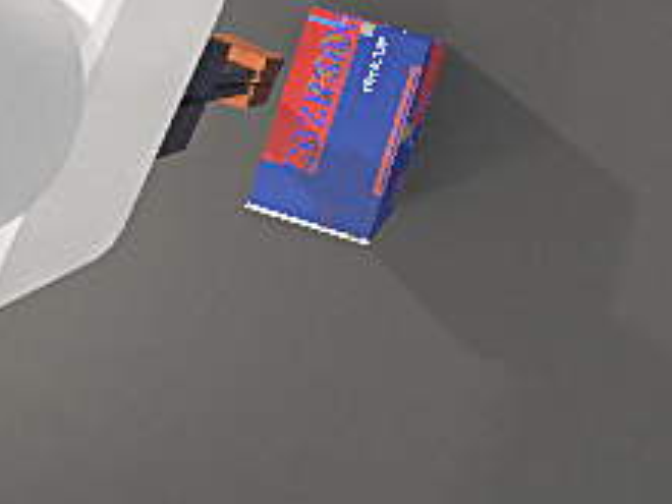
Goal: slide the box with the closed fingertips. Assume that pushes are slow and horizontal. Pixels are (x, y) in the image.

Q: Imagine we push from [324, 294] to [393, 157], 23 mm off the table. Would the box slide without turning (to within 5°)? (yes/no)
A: no
